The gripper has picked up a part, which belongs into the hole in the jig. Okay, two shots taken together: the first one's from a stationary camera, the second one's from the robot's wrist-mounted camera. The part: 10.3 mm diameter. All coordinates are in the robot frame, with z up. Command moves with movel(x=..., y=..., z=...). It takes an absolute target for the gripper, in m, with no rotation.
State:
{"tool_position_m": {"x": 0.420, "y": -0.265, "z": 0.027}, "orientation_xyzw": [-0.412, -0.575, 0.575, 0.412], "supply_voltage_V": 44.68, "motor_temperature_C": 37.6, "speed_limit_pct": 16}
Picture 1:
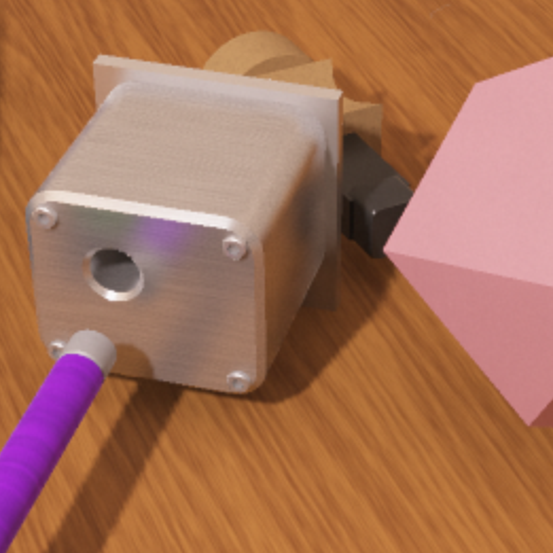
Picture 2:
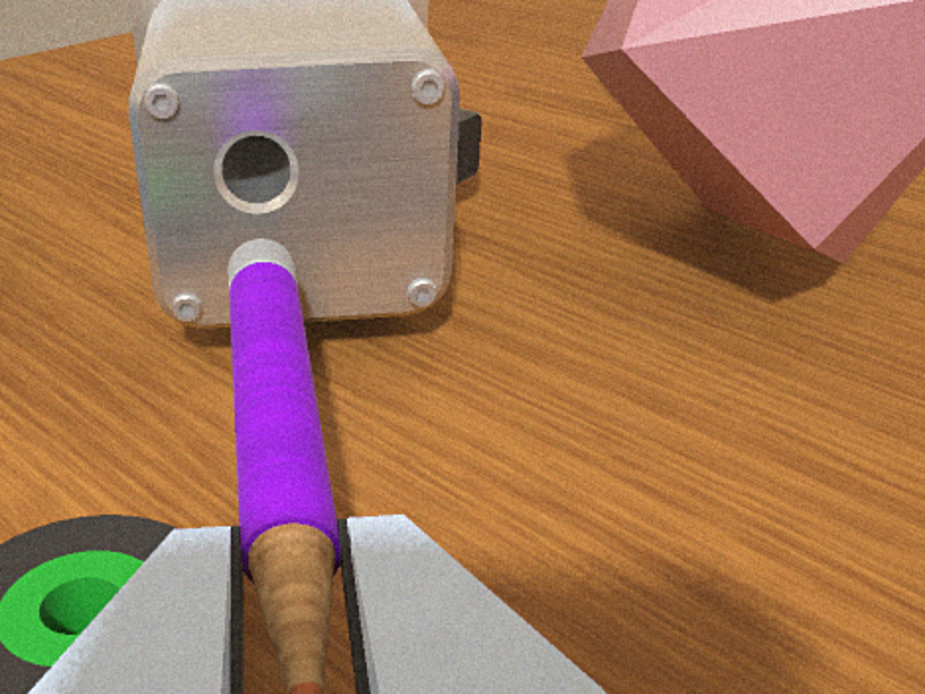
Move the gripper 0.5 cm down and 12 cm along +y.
movel(x=0.420, y=-0.145, z=0.022)
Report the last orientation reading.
[-0.412, -0.575, 0.575, 0.412]
